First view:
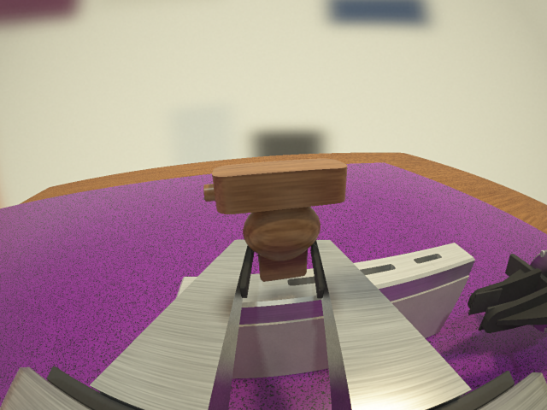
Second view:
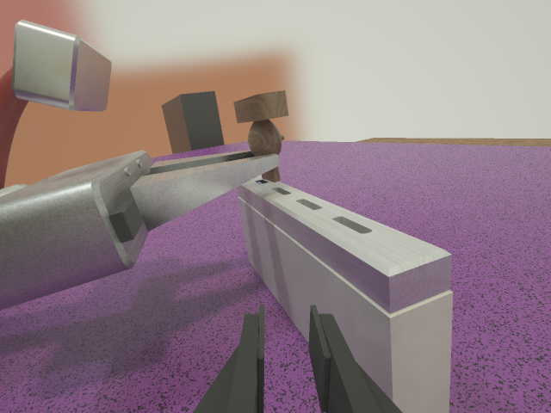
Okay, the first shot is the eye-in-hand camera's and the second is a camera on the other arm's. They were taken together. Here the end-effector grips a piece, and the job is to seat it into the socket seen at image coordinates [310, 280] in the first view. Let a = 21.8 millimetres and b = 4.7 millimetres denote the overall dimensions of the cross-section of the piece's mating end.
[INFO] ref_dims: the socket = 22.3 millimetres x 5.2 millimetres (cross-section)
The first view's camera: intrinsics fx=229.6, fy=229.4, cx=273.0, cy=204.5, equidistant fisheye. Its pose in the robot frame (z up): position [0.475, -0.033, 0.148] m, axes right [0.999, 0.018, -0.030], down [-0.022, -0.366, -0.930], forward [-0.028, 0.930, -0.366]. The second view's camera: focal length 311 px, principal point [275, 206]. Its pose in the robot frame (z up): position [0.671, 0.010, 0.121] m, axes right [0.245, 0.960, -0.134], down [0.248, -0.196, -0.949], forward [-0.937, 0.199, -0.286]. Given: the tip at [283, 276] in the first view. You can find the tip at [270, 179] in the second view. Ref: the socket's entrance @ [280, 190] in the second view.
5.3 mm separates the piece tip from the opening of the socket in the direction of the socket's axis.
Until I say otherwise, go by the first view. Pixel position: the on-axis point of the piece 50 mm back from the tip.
[280, 169]

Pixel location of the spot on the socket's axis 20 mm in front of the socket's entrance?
[312, 245]

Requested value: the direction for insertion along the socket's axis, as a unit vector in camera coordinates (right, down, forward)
[0.03, 0.93, 0.37]

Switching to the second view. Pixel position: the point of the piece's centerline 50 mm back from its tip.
[257, 99]

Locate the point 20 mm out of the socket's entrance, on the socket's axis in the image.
[276, 158]

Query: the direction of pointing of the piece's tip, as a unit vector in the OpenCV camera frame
[0.16, 0.95, 0.28]

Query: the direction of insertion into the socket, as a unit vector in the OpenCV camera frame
[0.13, 0.95, 0.29]

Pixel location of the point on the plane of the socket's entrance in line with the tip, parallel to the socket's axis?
[272, 187]

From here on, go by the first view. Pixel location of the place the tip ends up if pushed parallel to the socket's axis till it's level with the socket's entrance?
[283, 284]

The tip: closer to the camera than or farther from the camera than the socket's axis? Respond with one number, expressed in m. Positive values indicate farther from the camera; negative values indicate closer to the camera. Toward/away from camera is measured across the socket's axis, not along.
-0.0037

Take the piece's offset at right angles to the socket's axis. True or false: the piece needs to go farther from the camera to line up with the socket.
True

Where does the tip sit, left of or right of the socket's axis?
Left

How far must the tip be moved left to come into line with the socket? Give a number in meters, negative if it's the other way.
-0.0129

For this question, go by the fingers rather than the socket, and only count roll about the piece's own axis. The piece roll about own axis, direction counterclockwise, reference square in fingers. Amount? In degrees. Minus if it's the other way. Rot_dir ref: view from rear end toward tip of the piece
11

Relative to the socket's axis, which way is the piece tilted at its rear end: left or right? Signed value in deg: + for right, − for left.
0
